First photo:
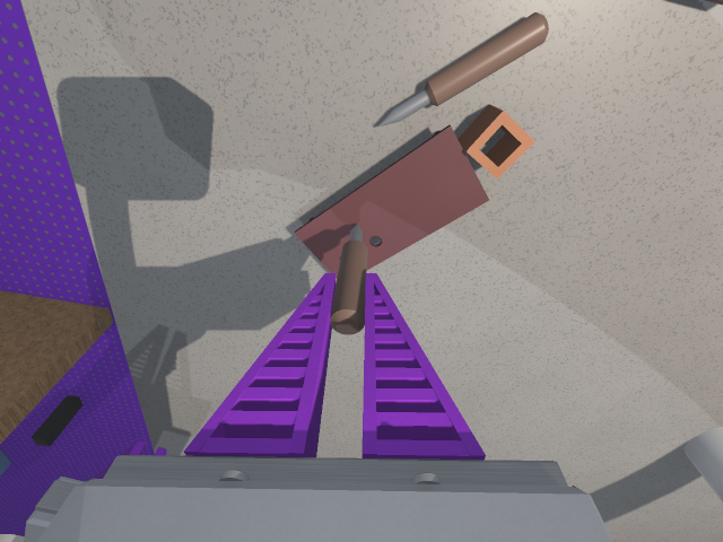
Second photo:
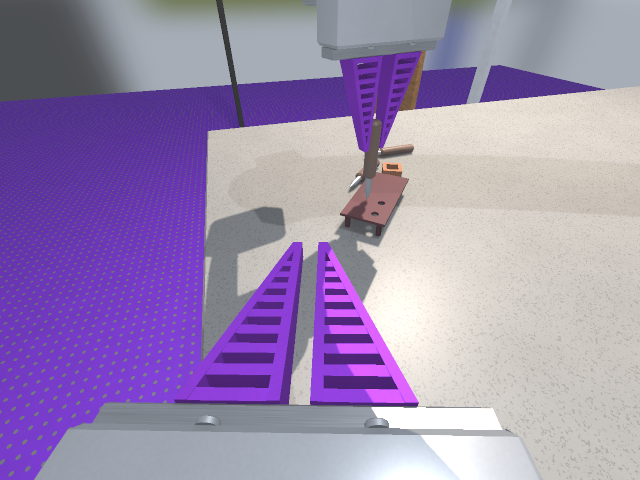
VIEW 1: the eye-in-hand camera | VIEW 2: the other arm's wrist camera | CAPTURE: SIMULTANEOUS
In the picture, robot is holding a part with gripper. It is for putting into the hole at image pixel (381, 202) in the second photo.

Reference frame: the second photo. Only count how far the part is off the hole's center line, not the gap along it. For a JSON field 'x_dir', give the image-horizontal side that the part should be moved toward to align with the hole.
right

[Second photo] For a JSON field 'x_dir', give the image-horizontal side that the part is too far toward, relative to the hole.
left

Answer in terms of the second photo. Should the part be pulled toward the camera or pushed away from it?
pulled

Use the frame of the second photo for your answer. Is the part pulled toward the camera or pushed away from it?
pushed

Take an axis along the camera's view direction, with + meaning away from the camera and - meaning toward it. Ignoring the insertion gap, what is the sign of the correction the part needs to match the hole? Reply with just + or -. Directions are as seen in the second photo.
-
